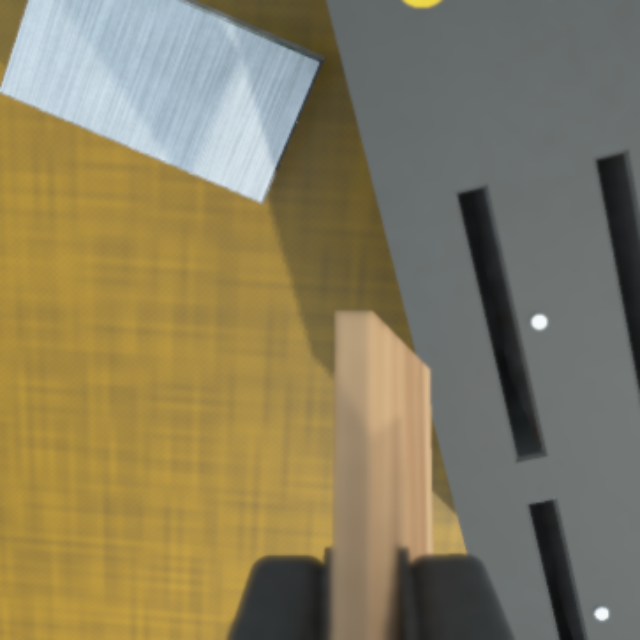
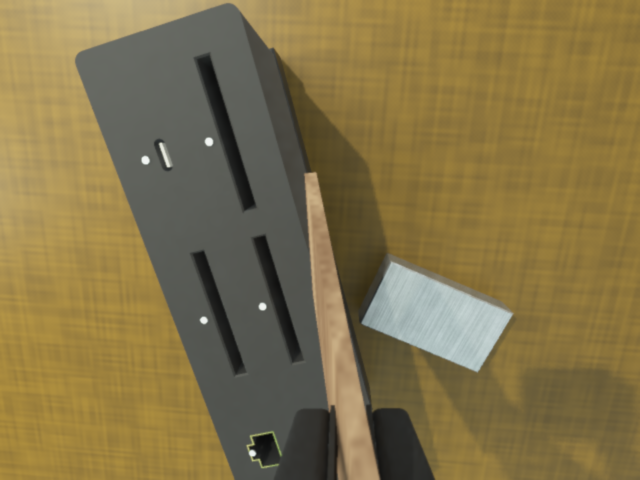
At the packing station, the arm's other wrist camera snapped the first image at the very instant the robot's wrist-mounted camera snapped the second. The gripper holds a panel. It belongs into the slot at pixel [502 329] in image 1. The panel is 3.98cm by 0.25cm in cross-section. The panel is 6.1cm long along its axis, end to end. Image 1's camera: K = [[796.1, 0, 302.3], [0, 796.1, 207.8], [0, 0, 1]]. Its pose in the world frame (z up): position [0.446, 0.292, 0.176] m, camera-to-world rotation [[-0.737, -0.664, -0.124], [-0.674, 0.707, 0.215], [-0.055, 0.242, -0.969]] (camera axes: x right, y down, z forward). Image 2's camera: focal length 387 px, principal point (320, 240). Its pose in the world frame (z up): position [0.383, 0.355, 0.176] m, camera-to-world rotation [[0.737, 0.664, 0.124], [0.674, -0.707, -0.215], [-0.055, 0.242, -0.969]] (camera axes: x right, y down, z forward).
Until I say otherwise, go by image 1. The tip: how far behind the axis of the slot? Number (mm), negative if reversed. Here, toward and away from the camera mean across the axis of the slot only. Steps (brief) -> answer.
Image 1: tip at (423, 522), slot at (502, 329)
Image 2: tip at (314, 240), slot at (279, 302)
Let g be the gap along the axis, d the offset away from image 1's camera, and s the offset to the right in image 1
s ≈ -17.3 mm
In image 1 it looks 18.8 mm out along the axis: 0.42 g + 0.89 d + 0.16 s = 18.8
In image 2 it looks -17.1 mm out along the axis: 0.42 g - 0.71 d + 0.56 s = -17.1
Solving: g = 13.0 mm, d = 18.1 mm
Answer: 18.1

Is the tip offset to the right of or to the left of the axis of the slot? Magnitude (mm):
17.3 mm left

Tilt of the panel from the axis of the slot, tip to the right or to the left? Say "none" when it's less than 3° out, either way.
none

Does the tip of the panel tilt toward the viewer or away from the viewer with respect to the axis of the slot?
away

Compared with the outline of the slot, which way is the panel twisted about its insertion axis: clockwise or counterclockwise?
It's twisted clockwise.

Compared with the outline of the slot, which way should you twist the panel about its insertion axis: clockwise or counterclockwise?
Twist it counterclockwise.
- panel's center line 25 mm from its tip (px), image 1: (406, 551)
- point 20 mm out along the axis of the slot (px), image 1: (534, 396)
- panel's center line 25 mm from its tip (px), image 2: (327, 324)
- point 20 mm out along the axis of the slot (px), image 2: (266, 334)
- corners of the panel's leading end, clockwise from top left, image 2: (304, 173), (316, 172), (321, 291), (312, 292)
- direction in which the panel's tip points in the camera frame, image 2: [-0.12, -0.67, 0.73]
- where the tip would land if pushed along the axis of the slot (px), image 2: (317, 229)
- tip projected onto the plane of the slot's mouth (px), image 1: (415, 467)
